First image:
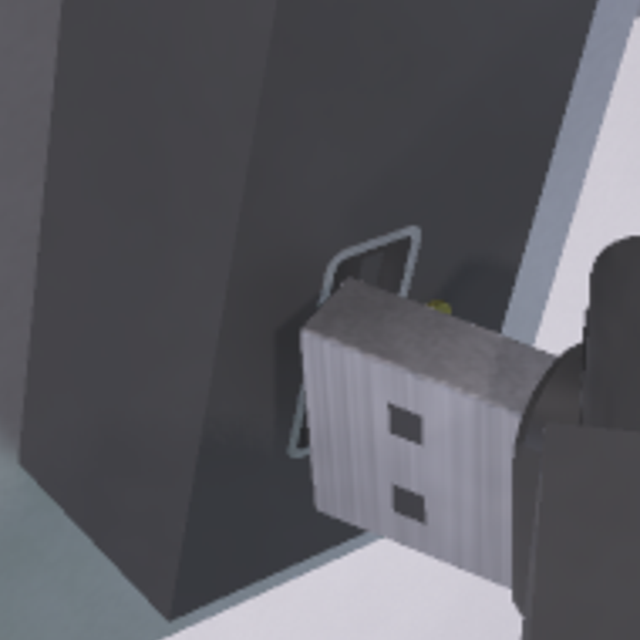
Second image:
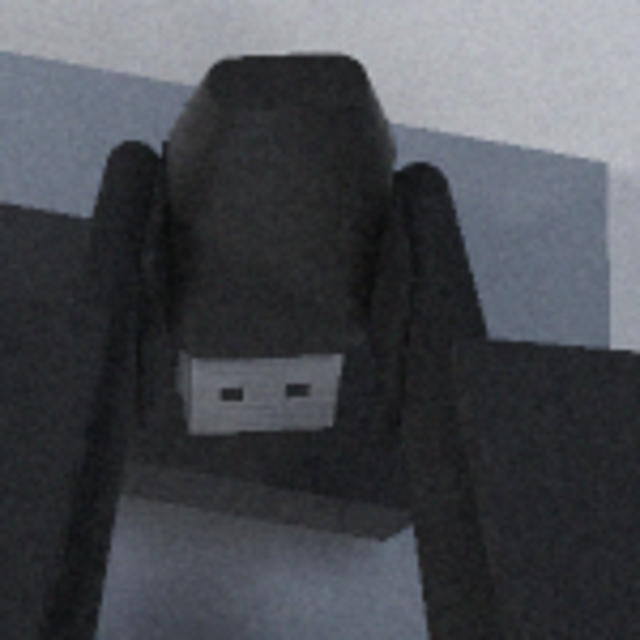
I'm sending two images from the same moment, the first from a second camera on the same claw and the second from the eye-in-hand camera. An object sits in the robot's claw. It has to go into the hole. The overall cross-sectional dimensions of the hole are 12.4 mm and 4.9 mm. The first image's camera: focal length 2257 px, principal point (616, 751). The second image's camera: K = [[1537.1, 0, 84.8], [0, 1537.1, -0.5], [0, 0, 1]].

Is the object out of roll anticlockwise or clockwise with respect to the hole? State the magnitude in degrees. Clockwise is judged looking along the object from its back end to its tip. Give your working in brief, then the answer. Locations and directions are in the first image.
Across its tip, its midline runs from (304, 423) to (352, 368)
Matched to the hole, that would run from (304, 417) to (352, 374)
So it's rolled about 10° anticlockwise
So: anticlockwise, 10°
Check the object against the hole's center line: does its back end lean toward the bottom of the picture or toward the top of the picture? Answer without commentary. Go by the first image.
up
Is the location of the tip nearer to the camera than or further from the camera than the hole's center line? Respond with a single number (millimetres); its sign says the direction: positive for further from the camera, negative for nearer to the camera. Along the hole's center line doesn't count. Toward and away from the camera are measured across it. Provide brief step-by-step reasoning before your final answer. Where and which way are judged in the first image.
The first image: tip at (328, 395), hole at (352, 345)
The second image: tip at (257, 408), hole at (256, 374)
Let g be the gap along the axis, d the offset away from the first image's camera, and s the offset downward in the first image
s ≈ 2.6 mm
In the first image it looks 0.8 mm out along the axis: 0.86 g + 0.52 d - 0.01 s = 0.8
In the second image it looks -2.1 mm out along the axis: 0.33 g + 0.9 d - 0.27 s = -2.1
Solving: g = 2.4 mm, d = -2.4 mm
So: -2.4
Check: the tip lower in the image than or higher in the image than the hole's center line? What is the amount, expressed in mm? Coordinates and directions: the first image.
lower, 2.6 mm
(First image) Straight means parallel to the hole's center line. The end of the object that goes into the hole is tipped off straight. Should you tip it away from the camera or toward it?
away
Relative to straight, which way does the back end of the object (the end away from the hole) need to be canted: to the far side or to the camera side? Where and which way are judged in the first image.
Camera side
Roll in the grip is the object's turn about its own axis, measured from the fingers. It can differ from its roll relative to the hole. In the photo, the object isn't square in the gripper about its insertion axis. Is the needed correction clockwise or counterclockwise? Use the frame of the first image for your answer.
Clockwise
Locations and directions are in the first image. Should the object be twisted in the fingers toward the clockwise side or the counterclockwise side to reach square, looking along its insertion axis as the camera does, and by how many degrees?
the clockwise side, 9 degrees
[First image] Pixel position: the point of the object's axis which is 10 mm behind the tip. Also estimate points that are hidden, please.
(509, 467)
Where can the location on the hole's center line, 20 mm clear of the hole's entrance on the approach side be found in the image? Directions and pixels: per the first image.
(622, 601)
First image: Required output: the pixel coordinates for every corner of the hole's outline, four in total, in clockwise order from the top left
(336, 260), (413, 232), (367, 421), (294, 452)
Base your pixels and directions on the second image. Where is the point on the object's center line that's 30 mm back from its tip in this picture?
(279, 166)
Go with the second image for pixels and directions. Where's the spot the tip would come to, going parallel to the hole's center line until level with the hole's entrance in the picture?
(251, 415)
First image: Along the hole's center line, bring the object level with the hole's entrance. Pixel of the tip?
(297, 365)
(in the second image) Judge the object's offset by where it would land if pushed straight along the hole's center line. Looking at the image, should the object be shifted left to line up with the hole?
No
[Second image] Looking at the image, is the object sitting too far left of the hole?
Yes
